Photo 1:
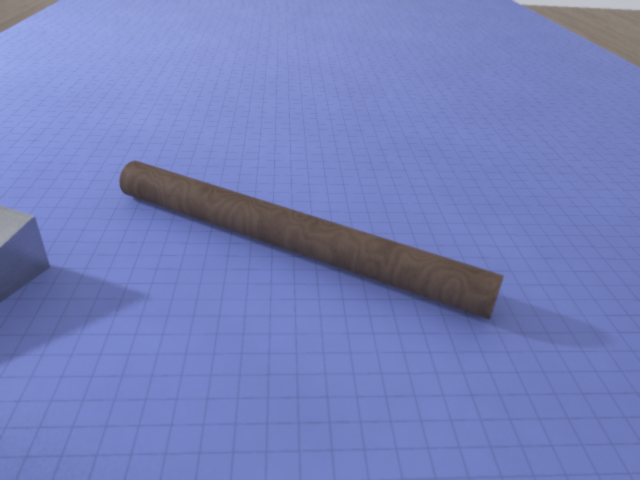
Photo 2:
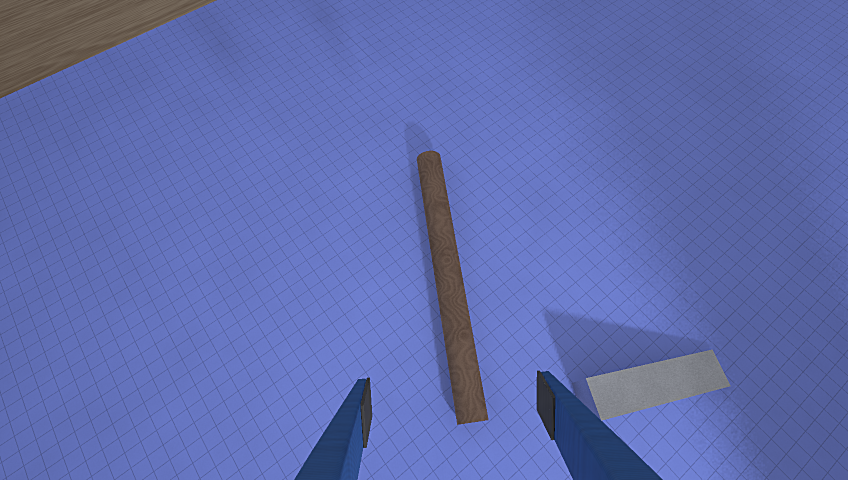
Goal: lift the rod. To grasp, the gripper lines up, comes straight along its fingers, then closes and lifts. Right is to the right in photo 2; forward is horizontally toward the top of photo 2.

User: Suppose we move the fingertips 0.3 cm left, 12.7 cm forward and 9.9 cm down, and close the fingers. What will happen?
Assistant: It slips out of the fingers as they lift.
